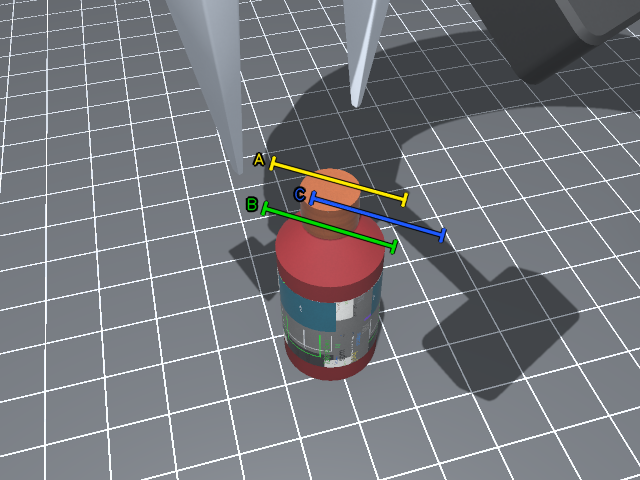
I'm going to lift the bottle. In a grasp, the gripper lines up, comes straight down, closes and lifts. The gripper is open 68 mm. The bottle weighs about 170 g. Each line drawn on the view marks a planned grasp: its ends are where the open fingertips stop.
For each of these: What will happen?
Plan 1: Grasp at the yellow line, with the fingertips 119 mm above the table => It slips out as the fingers close.
